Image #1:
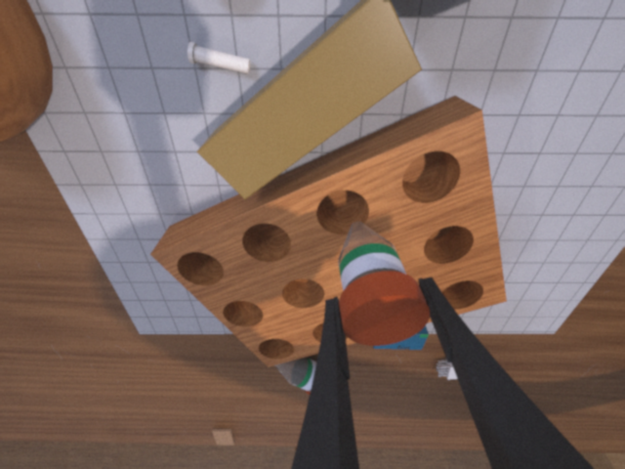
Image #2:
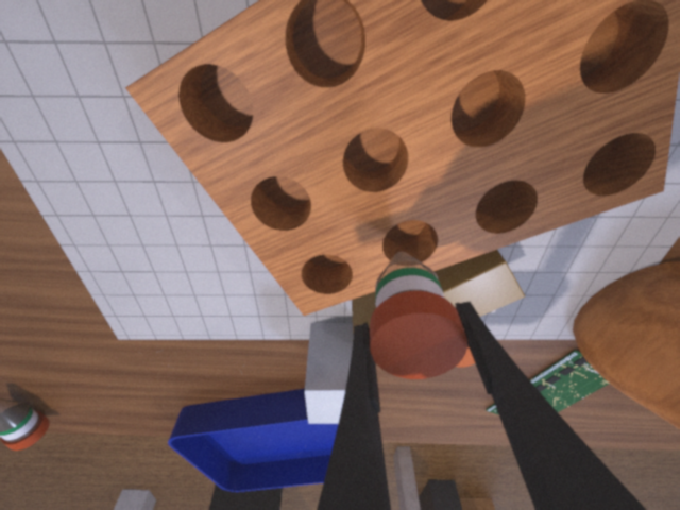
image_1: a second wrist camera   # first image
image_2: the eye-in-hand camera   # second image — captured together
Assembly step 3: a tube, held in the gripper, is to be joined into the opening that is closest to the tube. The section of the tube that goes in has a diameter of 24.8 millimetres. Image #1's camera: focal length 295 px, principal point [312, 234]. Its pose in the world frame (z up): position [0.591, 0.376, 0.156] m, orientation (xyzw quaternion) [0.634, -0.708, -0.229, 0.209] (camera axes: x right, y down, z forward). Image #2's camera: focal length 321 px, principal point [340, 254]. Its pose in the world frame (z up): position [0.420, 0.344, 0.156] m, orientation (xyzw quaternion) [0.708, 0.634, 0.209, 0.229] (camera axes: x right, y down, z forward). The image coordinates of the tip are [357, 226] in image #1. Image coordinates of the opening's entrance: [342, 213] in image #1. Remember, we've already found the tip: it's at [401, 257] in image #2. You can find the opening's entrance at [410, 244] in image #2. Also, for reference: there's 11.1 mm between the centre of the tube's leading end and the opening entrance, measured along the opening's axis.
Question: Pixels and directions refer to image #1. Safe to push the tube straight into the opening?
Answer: No. Tilt the tube's rear end 3° left and 5° to the near side, pivoting on its tip. Shift the tube 6 mm left and 2 mm to the near side. Then guide it straight in.
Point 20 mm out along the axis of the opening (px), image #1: [346, 236]
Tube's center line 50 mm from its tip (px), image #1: [384, 315]
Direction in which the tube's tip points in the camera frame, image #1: [-0.07, -0.64, 0.76]
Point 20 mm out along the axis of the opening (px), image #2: [418, 270]
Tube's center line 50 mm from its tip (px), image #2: [416, 341]
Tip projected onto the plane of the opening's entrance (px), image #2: [397, 243]
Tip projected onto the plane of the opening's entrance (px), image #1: [354, 214]

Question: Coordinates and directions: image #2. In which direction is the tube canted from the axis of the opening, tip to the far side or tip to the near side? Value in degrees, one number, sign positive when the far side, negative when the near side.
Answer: +5
